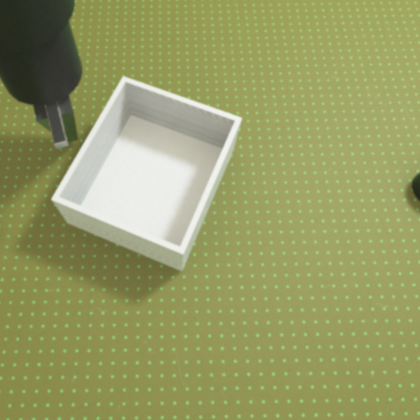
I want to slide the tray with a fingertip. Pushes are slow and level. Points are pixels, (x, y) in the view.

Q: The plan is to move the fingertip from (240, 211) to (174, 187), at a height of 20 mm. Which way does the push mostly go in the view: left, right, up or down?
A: left

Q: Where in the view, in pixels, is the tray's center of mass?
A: (152, 175)

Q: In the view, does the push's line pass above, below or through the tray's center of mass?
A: Through it

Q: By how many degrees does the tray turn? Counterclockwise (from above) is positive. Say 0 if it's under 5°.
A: 0
